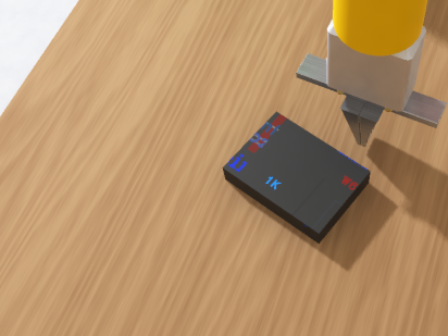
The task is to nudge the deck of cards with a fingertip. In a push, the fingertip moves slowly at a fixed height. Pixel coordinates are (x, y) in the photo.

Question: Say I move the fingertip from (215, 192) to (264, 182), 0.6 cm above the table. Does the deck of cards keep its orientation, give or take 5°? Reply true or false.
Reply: false
